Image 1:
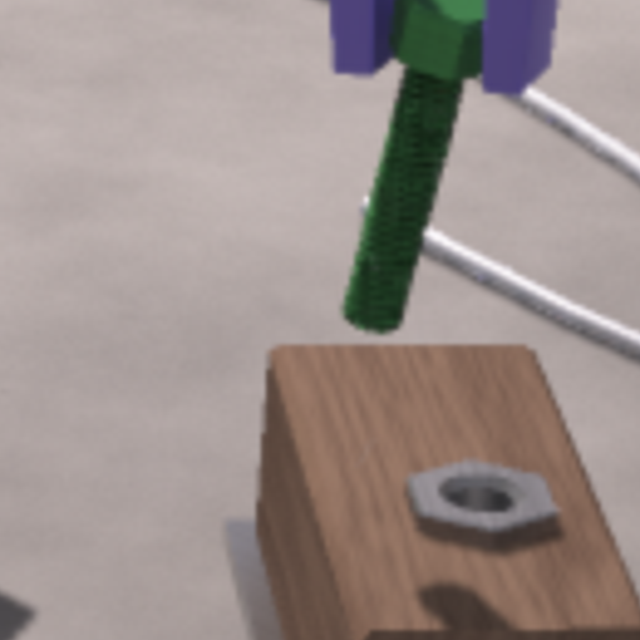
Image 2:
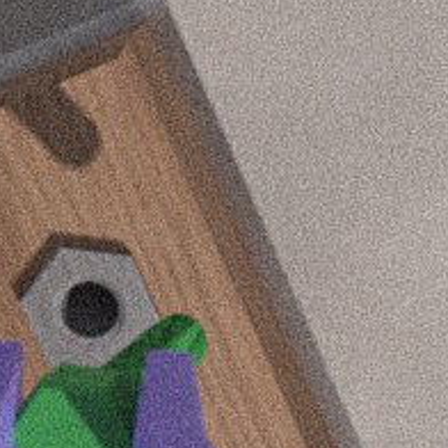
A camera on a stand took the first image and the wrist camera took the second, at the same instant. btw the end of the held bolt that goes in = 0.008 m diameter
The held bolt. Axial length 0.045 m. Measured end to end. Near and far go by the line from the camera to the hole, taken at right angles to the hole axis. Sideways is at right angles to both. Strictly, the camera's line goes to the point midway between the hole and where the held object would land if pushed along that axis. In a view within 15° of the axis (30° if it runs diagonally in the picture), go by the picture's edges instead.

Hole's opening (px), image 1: (482,493)
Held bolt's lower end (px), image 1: (371,318)
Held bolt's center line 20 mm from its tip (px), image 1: (407,179)
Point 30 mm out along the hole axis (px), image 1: (503,275)
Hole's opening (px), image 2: (88,312)
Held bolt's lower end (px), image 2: (180,341)
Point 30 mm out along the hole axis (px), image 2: (53,378)
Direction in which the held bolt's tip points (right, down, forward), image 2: [0.21, -0.14, 0.97]
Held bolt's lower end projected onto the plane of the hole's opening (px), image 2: (195,295)
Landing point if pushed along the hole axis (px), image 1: (357,480)
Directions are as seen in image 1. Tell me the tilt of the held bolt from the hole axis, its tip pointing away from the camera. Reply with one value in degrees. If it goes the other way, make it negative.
+5
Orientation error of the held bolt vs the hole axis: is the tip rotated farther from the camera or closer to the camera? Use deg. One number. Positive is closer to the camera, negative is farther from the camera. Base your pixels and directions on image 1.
-5
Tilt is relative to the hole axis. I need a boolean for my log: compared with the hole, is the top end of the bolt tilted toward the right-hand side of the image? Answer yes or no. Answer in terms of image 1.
yes
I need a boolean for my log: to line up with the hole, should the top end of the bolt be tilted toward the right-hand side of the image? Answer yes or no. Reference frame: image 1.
no
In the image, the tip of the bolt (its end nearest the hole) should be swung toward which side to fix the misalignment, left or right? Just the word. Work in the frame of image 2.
left
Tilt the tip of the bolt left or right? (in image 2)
Left
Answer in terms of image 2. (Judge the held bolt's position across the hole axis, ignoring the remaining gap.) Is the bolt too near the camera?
Yes
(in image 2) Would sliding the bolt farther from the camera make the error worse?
No
